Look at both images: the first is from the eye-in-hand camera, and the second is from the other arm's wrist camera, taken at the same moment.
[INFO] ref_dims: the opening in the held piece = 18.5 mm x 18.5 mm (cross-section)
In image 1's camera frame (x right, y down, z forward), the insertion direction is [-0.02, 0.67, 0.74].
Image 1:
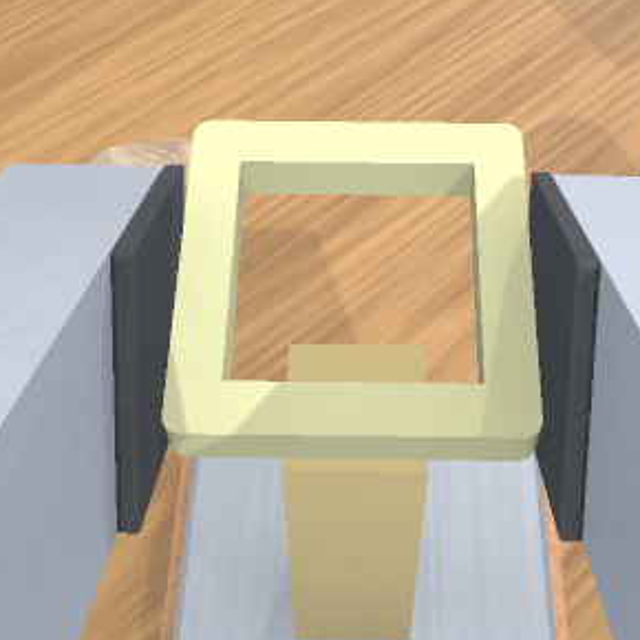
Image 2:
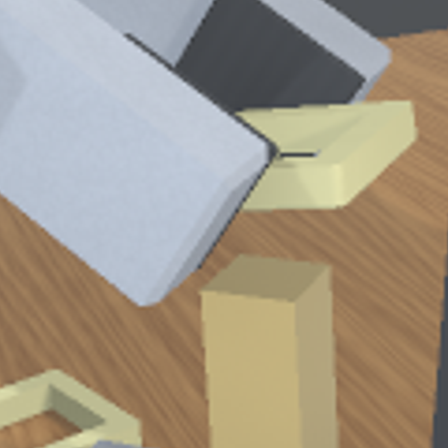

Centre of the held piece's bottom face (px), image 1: (355, 295)
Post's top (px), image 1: (356, 405)
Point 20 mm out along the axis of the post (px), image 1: (358, 266)
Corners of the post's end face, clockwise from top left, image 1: (289, 343), (425, 346), (428, 472), (281, 470)
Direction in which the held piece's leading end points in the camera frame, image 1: [0.00, 0.58, 0.82]
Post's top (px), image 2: (265, 277)
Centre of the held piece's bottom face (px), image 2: (277, 175)
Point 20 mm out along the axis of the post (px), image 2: (256, 119)
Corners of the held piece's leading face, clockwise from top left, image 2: (129, 214), (222, 148), (420, 138), (345, 208)
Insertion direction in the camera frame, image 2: [0.09, 0.95, 0.30]
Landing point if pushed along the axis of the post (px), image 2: (283, 278)
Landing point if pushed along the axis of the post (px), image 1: (354, 383)

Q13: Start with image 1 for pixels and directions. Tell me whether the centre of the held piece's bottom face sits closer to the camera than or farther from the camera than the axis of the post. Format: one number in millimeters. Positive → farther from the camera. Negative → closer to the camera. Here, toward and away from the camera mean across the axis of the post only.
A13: 2.2

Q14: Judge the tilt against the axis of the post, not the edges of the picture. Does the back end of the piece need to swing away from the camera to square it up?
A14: Yes

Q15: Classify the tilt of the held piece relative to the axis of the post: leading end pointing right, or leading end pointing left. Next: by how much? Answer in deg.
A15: Right, 1°
